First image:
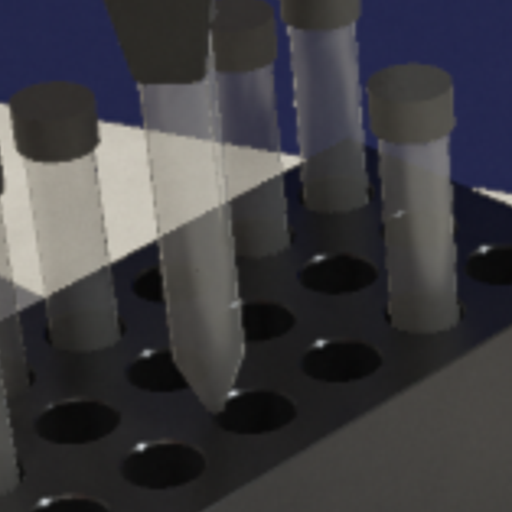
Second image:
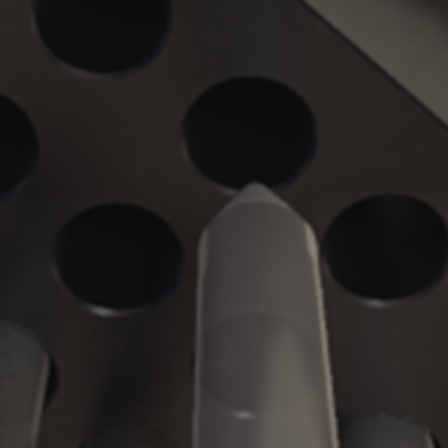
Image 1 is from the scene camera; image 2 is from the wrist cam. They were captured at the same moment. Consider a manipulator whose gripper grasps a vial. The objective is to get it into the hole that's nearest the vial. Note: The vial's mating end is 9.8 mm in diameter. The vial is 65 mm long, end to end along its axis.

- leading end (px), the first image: (214, 408)
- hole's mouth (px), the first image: (254, 410)
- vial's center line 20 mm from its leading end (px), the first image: (200, 282)
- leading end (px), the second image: (255, 195)
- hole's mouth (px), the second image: (249, 137)
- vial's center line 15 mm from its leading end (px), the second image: (259, 296)
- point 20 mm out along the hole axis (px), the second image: (253, 268)
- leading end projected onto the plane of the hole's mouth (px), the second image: (255, 189)
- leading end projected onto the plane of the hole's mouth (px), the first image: (215, 414)
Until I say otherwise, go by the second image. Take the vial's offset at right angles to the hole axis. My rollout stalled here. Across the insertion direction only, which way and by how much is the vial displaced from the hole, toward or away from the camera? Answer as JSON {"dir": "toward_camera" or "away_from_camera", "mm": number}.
{"dir": "away_from_camera", "mm": 5.3}
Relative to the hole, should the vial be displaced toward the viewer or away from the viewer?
Toward the viewer
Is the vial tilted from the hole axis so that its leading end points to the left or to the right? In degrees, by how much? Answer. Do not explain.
0.0°
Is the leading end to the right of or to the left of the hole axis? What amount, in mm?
right, 0.4 mm
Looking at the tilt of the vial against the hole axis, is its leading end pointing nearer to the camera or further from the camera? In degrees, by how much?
0.0°
